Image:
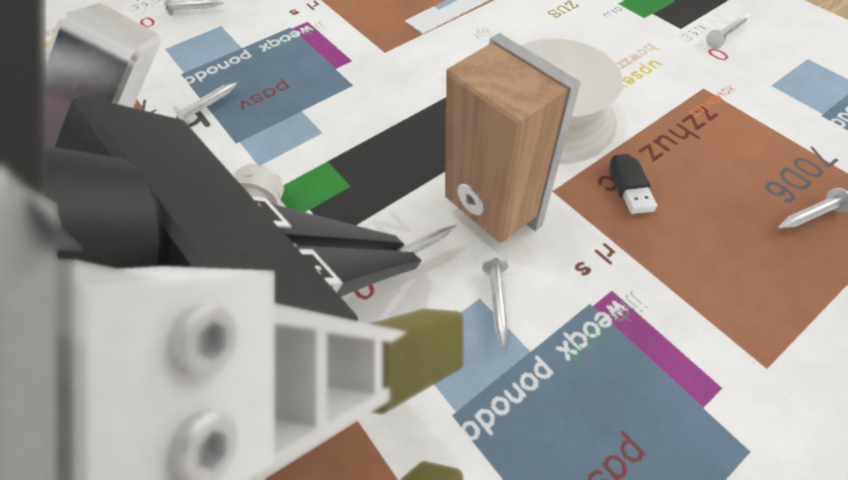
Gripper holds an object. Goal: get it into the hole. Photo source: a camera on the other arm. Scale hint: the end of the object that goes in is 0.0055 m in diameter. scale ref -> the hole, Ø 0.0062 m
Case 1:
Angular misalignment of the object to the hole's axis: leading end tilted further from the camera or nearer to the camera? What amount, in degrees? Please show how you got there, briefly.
If it were straight, the object would be seen about 65° from end-on
It's seen about 73° from end-on
Its tail end leans 73 - 65 = 8° further from the camera, so its leading end points nearer to the camera
=> Nearer, 8°

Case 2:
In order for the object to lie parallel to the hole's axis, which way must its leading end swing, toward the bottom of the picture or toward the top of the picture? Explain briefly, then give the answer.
Leading end at x=455, y=225
20 mm back along its center line: x=417, y=245
If it were straight, that would be at x=422, y=250
The difference has a component of 6.7 px toward the top of the picture
At about 2.25 px/mm, that's 6.7 / 2.25 = 3.0 mm
Its tail end leans asin(3.0 / 20) = 9° that way, so its leading end points toward the bottom of the picture
=> Up

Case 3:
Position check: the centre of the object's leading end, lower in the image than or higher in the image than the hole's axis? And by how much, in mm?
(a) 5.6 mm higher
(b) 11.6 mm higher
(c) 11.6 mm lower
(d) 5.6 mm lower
d

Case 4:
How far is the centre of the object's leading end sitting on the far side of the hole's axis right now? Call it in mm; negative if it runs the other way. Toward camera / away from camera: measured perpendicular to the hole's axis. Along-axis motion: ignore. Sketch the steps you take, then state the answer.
Leading end at x=455, y=225, hole at x=469, y=200
Gap along the axis ≈ 8.1 mm
Pushed straight in, it lands at x=468, y=216
Its miss has a component of 10.1 px further from the camera
Scale that way ≈ 1.0 px/mm
Offset = 10.1 / 1.0 = 10.1 mm
=> 10.1
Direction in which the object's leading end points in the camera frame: [0.86, -0.45, 0.24]
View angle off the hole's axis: 63°
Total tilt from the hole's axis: 11°
